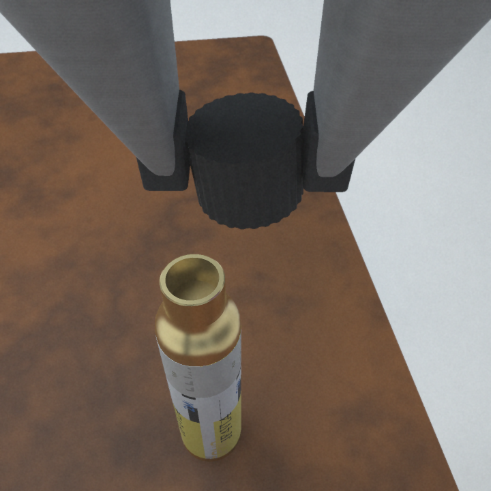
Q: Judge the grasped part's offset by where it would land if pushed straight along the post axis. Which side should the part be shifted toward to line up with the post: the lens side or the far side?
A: the lens side

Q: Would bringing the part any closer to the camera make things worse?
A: No

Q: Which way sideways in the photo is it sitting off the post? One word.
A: right

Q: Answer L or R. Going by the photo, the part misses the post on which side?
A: R

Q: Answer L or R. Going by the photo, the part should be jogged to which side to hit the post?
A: L

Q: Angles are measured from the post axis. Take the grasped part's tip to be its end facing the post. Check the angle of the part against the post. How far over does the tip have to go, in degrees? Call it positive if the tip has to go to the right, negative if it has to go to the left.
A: -5.8°
